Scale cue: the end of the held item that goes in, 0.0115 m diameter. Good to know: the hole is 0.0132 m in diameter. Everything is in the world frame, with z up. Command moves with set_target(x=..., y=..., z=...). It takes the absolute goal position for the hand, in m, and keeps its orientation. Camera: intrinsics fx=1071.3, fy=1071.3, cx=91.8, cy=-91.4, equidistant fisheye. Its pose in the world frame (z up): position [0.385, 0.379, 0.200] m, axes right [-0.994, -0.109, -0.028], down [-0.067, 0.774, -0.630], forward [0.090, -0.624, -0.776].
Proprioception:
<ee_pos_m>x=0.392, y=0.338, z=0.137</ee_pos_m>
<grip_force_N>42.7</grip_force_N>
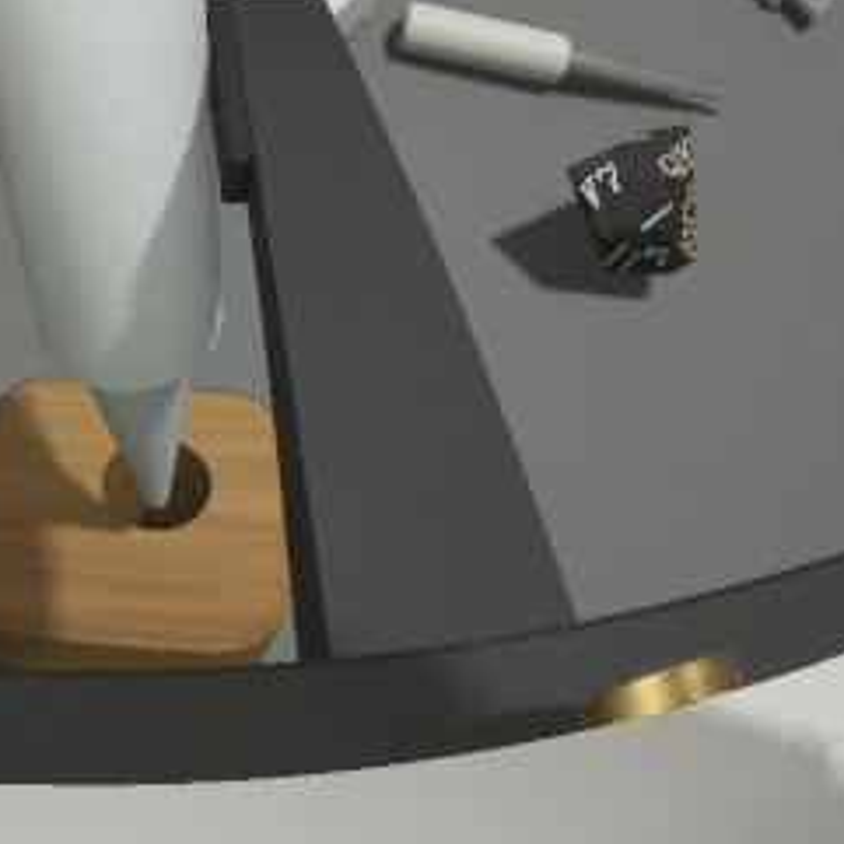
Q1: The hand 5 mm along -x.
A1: set_target(x=0.387, y=0.338, z=0.137)
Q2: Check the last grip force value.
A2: 42.7 N
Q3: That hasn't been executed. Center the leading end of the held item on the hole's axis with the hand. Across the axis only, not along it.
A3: set_target(x=0.392, y=0.330, z=0.134)
